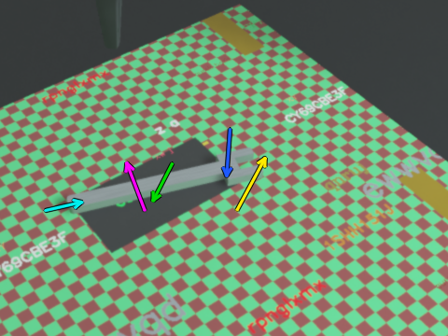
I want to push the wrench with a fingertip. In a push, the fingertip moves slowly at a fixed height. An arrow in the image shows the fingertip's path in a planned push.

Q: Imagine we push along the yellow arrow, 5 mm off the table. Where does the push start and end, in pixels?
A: From (237, 209) to (265, 158)

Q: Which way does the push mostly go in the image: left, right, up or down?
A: up

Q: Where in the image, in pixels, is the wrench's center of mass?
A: (173, 181)

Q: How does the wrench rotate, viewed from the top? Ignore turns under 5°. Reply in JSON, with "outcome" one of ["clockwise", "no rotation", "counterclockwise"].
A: {"outcome": "counterclockwise"}
